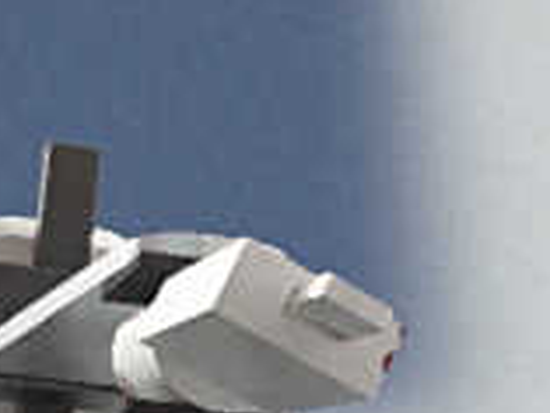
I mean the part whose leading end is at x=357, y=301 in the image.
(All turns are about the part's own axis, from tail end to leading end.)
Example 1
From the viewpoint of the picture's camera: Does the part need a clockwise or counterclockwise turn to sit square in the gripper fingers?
Counterclockwise
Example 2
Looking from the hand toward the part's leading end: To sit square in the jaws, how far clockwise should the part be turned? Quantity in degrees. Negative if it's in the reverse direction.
21.2
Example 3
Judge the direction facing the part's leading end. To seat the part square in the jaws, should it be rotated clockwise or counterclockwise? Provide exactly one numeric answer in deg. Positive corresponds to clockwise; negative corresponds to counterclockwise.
-21.2
